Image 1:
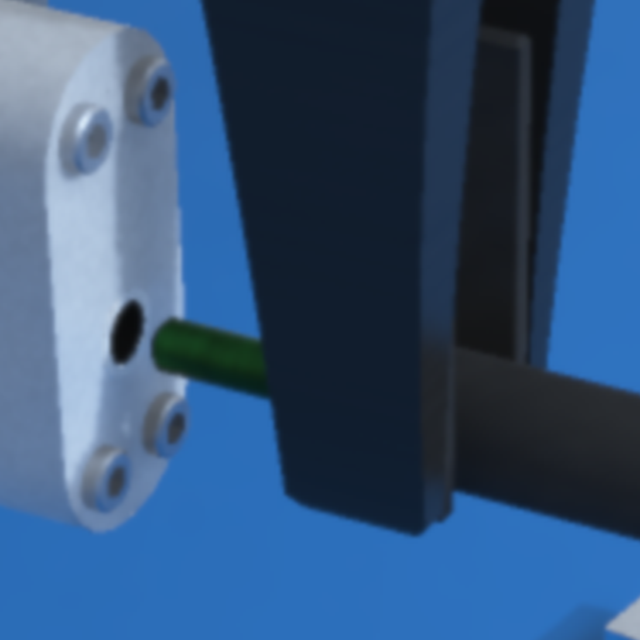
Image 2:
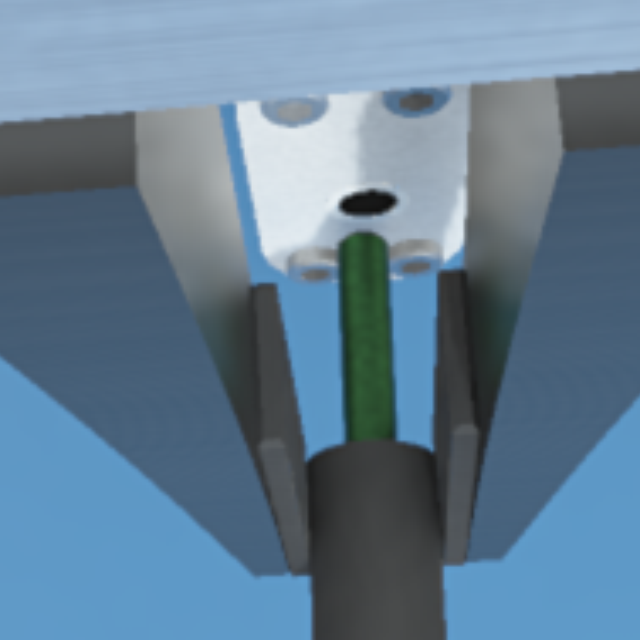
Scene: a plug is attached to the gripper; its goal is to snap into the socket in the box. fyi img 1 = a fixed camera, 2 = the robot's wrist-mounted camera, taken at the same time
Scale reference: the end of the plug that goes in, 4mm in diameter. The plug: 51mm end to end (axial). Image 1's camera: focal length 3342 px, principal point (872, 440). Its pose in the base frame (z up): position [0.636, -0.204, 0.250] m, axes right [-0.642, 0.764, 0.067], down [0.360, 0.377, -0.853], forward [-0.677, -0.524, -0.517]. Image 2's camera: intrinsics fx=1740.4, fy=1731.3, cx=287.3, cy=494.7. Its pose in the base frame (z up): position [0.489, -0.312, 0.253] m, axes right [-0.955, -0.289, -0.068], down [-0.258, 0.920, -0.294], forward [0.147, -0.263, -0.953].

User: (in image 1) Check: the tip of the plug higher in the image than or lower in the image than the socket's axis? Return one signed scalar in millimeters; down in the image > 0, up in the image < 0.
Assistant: +0.1
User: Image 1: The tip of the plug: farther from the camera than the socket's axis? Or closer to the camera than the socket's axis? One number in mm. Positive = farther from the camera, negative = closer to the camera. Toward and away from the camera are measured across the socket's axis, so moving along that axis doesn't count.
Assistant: -0.7
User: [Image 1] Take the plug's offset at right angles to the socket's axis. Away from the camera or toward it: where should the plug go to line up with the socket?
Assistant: Away from it
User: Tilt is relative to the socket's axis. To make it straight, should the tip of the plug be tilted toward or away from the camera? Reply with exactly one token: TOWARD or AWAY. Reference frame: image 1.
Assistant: TOWARD
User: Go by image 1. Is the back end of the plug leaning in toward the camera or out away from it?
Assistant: toward
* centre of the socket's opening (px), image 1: (126, 332)
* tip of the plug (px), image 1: (160, 342)
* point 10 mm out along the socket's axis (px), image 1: (253, 364)
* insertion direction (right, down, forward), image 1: [-0.94, -0.23, 0.26]
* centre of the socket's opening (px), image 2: (368, 203)
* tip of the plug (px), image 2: (362, 238)
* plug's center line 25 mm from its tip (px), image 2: (375, 553)
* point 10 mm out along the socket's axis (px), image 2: (377, 323)
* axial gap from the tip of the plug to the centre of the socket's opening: 3.1 mm
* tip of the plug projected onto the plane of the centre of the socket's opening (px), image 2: (359, 201)
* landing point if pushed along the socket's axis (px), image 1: (121, 332)
